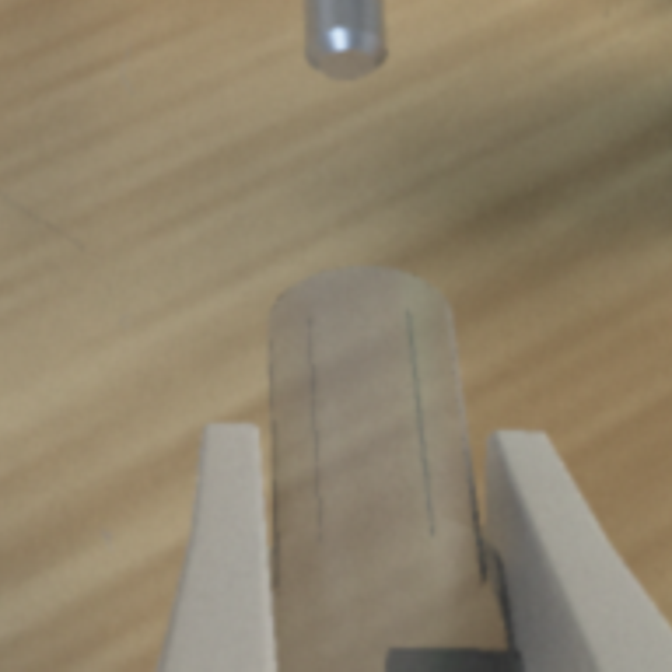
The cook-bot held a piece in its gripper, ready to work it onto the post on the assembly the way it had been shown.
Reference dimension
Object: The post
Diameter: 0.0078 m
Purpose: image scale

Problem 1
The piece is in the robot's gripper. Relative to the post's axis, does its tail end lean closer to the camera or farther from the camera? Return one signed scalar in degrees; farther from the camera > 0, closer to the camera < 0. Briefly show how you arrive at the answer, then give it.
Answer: Leading end at [359, 321]
20 mm back along its center line: [378, 559]
If it were straight, that would be at [372, 579]
The difference has a component of 15.8 px closer to the camera
At about 4.87 px/mm, that's 15.8 / 4.87 = 3.2 mm
Its tail end leans asin(3.2 / 20) = 9° that way, so its leading end points farther from the camera
So: -9
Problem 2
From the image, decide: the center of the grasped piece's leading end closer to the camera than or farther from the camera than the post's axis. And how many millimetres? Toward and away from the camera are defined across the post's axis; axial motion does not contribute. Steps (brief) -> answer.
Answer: Leading end at [359, 321], post at [346, 65]
Gap along the axis ≈ 25.1 mm
Pushed straight on, it lands at [346, 64]
Its miss has a component of 0.5 px closer to the camera
Scale that way ≈ 6.1 px/mm
Offset = 0.5 / 6.1 = 0.1 mm
So: 0.1 mm closer
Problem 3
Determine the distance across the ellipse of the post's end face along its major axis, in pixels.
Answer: 56
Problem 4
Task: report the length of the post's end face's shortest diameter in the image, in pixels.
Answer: 32
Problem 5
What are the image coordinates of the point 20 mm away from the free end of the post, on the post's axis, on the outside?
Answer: [357, 264]
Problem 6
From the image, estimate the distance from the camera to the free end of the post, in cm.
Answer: 16.0 cm
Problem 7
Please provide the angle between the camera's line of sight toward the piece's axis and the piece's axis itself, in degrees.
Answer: 55
